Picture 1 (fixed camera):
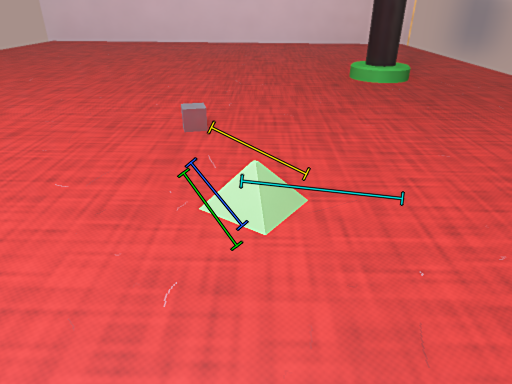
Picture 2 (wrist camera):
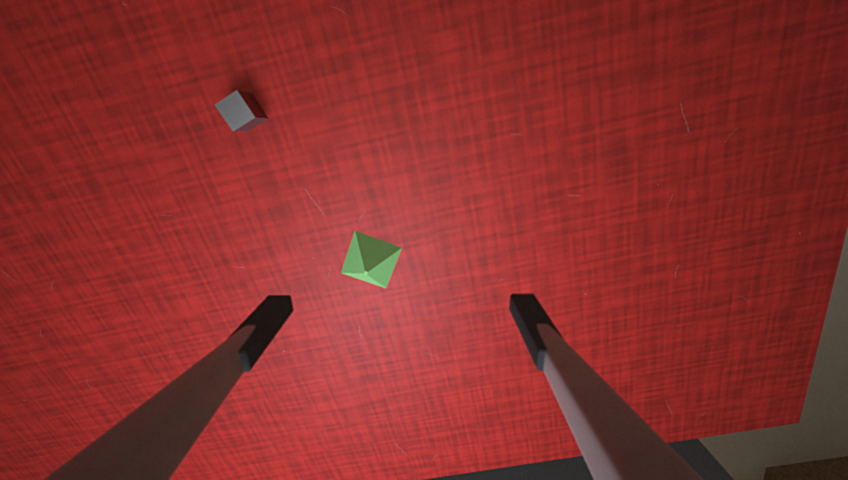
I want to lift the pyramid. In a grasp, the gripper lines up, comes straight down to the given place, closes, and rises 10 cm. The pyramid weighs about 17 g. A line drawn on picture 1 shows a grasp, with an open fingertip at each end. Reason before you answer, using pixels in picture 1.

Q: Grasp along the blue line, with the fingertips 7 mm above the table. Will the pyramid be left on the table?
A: Open fingertips: (190, 162) and (242, 225)
Way in: clear.
The fingers overlap it by 4 mm from their tips.
They meet a corner or a slope.
That's too steep for friction to hold.
Answer: Yes.
